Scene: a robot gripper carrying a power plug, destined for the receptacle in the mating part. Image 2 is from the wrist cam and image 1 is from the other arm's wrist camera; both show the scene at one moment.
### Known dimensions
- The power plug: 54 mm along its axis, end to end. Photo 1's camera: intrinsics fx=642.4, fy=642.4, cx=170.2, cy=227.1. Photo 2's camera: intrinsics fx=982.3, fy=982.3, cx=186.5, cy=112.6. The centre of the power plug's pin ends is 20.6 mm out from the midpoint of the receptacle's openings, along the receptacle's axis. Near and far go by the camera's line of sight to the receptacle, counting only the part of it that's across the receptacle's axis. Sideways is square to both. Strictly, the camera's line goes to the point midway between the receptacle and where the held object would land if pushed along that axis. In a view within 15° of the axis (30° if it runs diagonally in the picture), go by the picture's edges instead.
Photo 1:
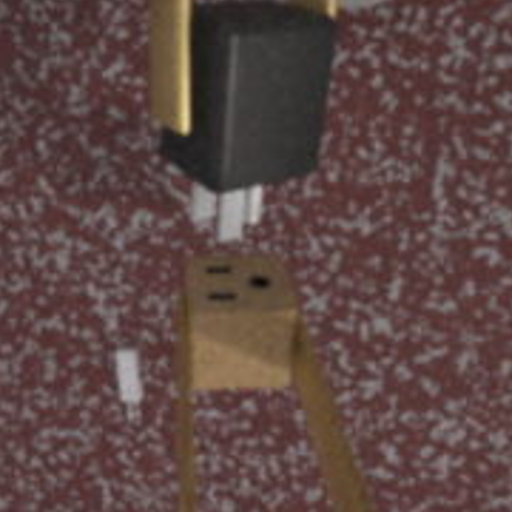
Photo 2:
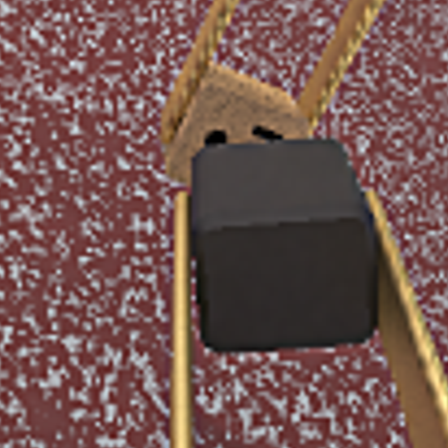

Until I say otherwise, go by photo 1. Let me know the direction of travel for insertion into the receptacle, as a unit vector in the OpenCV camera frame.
[0.03, 0.85, 0.52]
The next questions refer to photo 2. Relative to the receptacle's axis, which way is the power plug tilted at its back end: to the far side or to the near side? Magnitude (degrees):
0°
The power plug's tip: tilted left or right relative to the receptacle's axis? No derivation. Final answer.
right
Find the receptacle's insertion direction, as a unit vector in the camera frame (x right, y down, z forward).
[-0.07, -0.28, 0.96]
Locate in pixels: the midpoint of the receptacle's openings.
(238, 150)
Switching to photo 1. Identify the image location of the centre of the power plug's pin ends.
(232, 224)
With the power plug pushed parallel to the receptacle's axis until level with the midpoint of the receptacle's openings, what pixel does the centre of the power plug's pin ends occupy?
(230, 288)
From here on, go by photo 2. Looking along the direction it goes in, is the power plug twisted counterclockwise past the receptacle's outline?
Yes.
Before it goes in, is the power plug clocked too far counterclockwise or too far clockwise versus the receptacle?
counterclockwise
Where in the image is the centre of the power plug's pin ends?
(264, 172)
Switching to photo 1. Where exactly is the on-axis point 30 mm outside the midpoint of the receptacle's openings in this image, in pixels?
(242, 187)
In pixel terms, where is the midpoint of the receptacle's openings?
(238, 282)
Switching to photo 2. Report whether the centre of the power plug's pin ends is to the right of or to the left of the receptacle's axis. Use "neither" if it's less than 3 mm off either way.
right
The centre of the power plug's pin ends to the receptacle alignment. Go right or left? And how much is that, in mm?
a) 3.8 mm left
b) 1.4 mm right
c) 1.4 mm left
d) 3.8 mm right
a
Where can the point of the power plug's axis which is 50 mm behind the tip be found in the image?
(285, 275)
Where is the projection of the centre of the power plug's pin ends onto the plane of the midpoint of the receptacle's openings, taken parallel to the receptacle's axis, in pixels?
(252, 143)
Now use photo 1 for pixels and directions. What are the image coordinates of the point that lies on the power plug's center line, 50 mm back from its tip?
(248, 27)
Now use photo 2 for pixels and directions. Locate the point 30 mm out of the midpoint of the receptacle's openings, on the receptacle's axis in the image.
(254, 193)
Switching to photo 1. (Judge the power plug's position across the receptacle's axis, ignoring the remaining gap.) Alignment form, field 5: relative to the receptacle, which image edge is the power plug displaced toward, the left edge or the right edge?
Left edge
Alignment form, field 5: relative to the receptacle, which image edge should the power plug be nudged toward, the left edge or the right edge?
Right edge
